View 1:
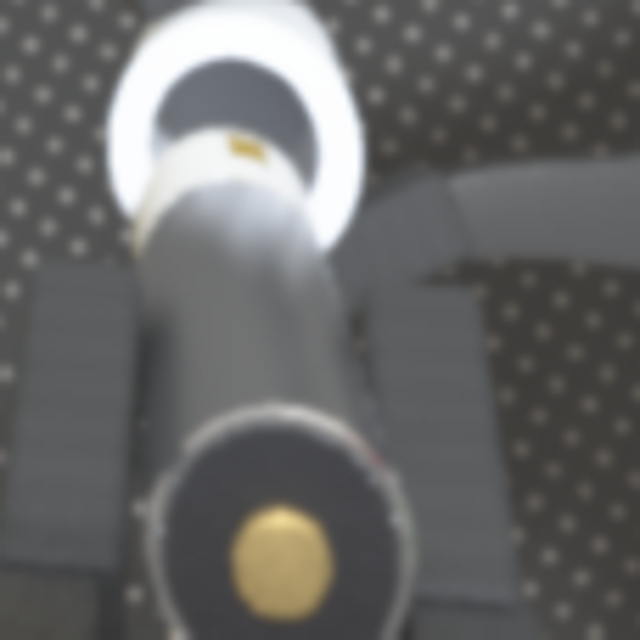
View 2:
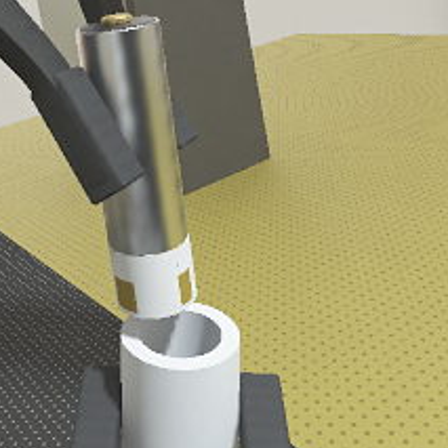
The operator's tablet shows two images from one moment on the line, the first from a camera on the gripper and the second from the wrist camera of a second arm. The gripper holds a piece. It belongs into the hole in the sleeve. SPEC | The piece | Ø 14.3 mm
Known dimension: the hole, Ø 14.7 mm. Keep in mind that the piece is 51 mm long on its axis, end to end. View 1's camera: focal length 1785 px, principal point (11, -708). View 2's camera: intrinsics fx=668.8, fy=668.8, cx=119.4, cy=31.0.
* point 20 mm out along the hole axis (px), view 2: (179, 223)
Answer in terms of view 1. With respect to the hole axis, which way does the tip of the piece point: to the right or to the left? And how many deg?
4° left
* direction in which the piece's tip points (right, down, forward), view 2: [0.14, 0.98, 0.14]
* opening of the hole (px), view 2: (179, 332)
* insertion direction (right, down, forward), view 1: [0.13, 0.26, 0.96]
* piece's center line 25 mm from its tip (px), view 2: (137, 164)
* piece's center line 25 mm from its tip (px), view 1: (246, 355)
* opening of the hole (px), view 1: (234, 148)
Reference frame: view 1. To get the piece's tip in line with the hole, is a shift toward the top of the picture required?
yes
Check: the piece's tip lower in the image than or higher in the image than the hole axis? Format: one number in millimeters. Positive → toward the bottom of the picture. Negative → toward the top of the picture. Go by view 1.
4.8
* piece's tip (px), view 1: (223, 223)
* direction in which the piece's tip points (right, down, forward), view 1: [0.06, 0.16, 0.99]
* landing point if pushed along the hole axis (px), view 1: (224, 210)
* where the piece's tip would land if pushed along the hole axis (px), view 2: (157, 322)
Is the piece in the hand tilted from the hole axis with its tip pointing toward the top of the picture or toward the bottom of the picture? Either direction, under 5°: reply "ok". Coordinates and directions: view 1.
up
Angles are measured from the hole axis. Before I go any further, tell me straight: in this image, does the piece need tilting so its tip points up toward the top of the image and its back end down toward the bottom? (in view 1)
No
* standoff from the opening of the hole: 4.8 mm
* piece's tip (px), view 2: (157, 297)
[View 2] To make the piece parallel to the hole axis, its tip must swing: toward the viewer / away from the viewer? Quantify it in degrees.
1° toward
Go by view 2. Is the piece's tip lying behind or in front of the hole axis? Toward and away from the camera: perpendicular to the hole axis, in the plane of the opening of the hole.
behind
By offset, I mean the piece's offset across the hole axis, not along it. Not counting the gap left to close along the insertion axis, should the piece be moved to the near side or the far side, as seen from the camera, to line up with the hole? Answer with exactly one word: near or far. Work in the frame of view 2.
near
